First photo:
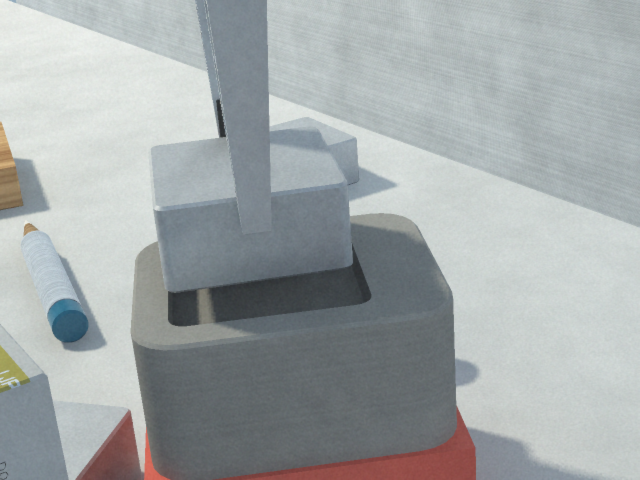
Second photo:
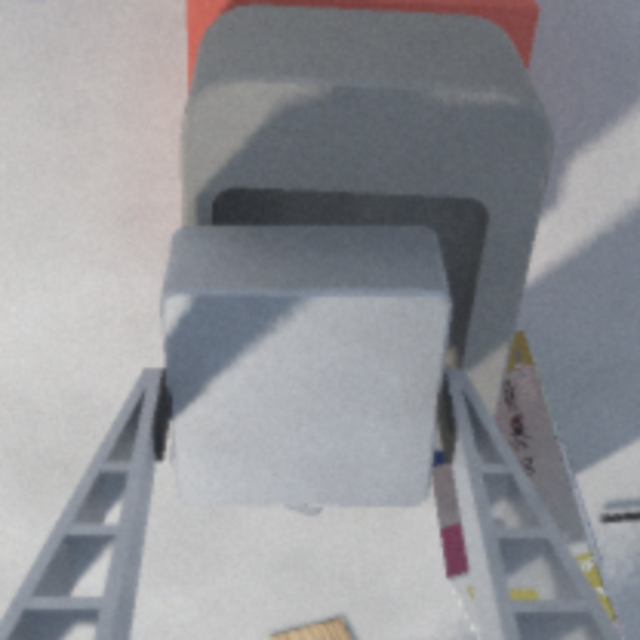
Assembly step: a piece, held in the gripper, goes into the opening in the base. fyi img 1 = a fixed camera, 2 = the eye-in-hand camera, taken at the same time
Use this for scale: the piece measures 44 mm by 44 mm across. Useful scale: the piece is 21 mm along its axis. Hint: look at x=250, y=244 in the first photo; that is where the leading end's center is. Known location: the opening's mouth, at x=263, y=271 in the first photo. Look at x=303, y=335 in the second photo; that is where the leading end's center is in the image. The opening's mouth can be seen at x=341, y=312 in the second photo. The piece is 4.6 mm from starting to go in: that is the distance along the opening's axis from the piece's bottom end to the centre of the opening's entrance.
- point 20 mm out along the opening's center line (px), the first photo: x=255, y=195
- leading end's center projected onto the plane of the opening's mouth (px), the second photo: x=303, y=321
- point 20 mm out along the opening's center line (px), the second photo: x=345, y=378
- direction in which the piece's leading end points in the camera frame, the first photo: [0.07, 0.91, 0.41]
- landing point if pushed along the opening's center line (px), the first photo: x=252, y=260
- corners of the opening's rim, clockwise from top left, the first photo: x=168, y=244, x=344, y=223, x=374, y=302, x=168, y=328
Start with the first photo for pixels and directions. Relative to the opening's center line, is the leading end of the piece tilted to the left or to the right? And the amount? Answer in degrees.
0°
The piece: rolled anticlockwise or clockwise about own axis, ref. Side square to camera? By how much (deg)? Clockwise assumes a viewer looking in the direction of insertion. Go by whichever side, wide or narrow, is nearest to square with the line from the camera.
anticlockwise, 4°
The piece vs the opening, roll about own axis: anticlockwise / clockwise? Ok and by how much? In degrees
anticlockwise, 2°
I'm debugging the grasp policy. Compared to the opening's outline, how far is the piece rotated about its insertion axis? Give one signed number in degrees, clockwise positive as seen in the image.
-2°
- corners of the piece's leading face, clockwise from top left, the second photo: x=175, y=226, x=434, y=228, x=413, y=429, x=190, y=428
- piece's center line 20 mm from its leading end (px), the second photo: x=304, y=404
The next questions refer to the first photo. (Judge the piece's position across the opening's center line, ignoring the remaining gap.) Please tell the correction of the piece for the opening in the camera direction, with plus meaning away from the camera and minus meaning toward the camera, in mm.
-6.8 mm
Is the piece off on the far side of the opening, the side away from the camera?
Yes
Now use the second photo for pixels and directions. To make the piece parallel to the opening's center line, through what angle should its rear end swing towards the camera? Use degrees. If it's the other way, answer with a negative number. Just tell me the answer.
0
